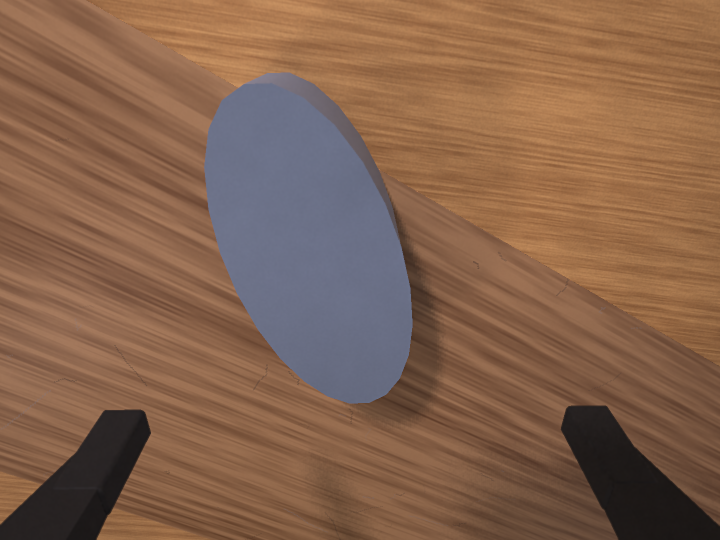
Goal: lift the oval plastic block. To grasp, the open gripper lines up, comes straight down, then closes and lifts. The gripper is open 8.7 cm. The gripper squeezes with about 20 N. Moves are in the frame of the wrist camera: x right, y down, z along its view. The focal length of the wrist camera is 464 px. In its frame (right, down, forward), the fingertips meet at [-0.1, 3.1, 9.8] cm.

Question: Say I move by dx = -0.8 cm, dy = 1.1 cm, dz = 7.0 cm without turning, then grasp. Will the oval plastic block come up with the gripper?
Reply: No

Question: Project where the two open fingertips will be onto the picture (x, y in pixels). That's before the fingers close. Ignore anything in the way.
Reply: [214, 388] and [456, 386]

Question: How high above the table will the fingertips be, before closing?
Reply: 1.9 cm

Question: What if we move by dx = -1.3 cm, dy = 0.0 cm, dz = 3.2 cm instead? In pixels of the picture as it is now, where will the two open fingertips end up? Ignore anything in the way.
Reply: [154, 383] and [464, 380]
